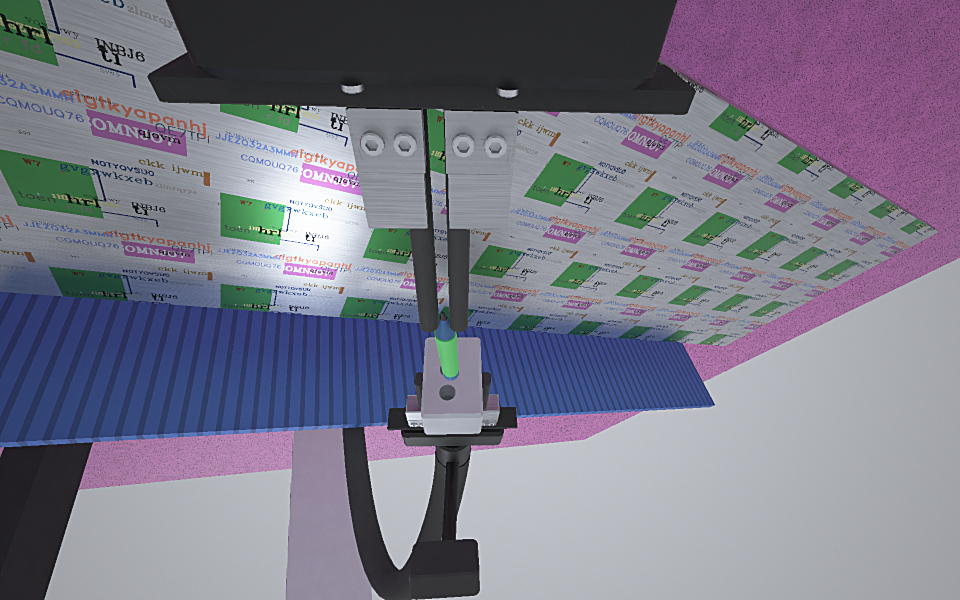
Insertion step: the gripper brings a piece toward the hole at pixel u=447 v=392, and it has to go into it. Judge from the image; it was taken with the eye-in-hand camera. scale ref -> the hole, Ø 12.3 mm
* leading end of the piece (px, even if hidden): (451, 373)
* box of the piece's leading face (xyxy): [444, 366, 457, 379]
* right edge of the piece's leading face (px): (457, 372)
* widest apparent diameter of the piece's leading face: 13 px
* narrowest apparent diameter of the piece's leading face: 12 px
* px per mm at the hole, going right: 1.4
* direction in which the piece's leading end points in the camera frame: [-0.03, 0.42, 0.91]
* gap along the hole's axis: 59.9 mm
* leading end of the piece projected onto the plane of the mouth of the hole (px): (452, 410)
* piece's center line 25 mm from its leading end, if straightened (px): (450, 352)

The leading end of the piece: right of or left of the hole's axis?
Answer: right

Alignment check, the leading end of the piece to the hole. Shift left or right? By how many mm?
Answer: 3.1 mm left

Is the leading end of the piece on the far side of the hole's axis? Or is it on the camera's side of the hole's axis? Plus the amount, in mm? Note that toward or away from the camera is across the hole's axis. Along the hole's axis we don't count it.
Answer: 13.7 mm to the camera's side

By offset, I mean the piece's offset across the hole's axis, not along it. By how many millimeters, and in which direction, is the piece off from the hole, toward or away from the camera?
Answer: 13.7 mm toward the camera

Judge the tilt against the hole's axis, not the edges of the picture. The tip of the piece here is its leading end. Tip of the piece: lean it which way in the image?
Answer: Left

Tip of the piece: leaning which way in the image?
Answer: Right

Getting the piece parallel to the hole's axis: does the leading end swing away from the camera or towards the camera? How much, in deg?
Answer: 11° towards

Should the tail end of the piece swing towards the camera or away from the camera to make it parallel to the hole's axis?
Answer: away
